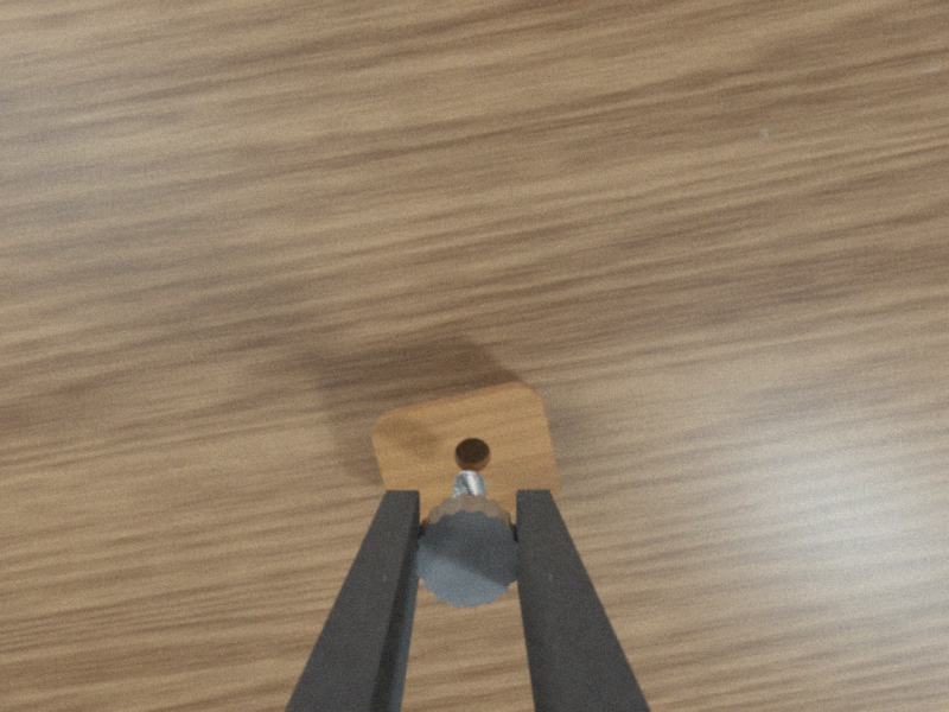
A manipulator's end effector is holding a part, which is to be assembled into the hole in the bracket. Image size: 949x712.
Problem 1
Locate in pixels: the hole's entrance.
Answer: x=472, y=455
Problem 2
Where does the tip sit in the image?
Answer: x=469, y=485
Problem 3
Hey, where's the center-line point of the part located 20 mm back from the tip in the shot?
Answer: x=468, y=524
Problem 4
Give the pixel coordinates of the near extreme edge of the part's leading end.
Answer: x=469, y=470
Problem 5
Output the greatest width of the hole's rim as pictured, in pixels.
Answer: 37
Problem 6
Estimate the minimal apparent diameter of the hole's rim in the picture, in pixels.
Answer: 35
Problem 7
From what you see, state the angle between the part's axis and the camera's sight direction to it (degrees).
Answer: 23
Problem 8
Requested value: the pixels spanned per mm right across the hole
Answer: 3.9
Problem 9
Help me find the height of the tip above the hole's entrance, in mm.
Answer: 11.2
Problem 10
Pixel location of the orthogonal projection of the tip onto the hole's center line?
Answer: x=472, y=471
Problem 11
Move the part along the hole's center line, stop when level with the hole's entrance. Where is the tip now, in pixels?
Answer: x=469, y=467
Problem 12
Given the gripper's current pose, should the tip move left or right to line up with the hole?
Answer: right
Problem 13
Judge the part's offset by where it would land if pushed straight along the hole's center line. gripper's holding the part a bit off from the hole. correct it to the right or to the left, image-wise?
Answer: to the right
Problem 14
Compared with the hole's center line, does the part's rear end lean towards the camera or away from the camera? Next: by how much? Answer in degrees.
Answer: 0°
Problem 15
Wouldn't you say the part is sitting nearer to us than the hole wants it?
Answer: No
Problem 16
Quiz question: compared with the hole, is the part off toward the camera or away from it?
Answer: Away from it
